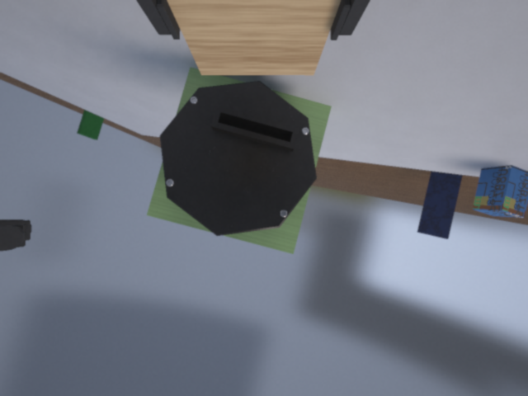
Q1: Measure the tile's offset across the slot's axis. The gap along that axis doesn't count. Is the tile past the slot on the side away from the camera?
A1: Yes
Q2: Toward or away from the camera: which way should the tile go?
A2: Toward the camera
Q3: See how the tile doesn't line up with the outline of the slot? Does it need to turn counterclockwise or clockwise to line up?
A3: clockwise
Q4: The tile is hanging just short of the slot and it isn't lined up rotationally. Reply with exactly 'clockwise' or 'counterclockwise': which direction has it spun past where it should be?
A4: counterclockwise
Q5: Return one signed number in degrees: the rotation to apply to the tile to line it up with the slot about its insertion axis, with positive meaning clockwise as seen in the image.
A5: 15
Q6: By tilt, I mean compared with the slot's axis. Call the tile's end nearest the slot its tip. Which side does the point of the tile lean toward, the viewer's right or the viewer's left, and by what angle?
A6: The viewer's right, 2°
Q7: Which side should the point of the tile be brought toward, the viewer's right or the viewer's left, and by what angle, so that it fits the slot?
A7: The viewer's left, 2°
